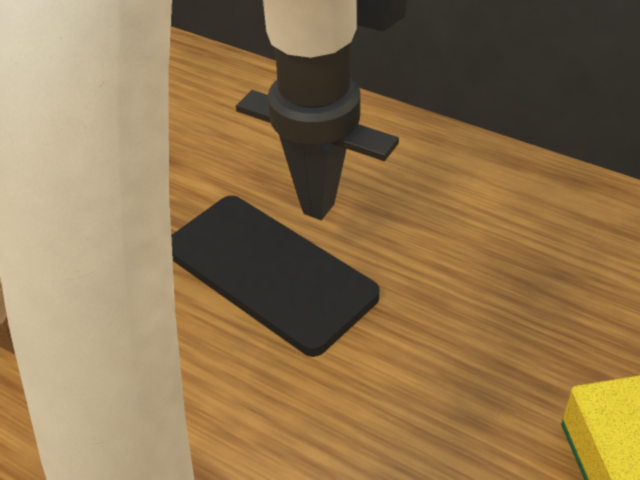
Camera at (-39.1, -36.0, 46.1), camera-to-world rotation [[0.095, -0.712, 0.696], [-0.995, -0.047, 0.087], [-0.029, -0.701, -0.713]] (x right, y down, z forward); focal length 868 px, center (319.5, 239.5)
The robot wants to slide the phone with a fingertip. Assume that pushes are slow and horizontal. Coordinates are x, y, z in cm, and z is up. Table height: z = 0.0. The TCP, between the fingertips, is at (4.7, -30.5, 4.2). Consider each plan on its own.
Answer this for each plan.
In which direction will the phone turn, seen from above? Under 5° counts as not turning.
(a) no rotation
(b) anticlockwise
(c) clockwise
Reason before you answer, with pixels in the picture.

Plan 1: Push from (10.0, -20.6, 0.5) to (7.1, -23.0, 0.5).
Center of mass: (269, 269)
Path: (200, 192) to (224, 219)
The line of the push goes through the center of mass.
That leaves almost no lever to turn it.
Answer: a

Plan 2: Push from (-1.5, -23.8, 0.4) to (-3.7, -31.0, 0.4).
Center of mass: (269, 269)
Path: (214, 307) to (315, 339)
Looking along the push, its line passes 4.5 cm right of the center of mass.
Pushing on the right turns it counterclockwise.
Answer: b

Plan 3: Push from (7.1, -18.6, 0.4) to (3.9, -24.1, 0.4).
Center of mass: (269, 269)
Path: (167, 217) to (232, 251)
The line of the push goes through the center of mass.
That leaves almost no lever to turn it.
Answer: a
